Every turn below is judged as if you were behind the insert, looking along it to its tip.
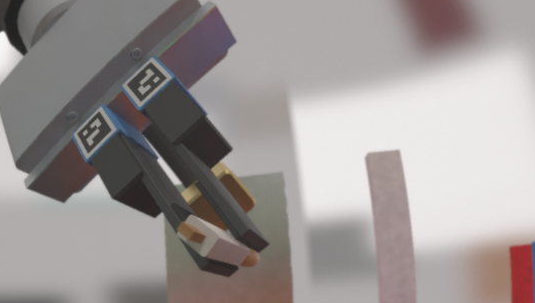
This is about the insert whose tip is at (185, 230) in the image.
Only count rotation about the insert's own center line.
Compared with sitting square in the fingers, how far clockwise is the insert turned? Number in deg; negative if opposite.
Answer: 15
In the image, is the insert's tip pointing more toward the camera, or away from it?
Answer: toward
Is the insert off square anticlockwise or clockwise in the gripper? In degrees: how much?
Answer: clockwise, 15°
